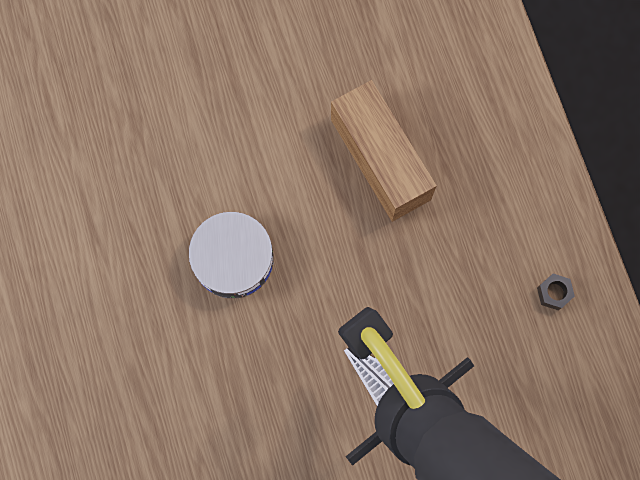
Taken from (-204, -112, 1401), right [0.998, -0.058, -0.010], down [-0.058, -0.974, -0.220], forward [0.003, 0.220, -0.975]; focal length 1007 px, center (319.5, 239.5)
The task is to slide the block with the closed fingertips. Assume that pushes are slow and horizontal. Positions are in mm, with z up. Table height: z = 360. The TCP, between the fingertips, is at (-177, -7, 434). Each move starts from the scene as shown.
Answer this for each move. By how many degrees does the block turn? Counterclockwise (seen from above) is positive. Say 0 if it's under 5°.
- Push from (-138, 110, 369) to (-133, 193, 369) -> 22
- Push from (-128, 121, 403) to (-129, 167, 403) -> 11
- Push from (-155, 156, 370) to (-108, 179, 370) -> 30
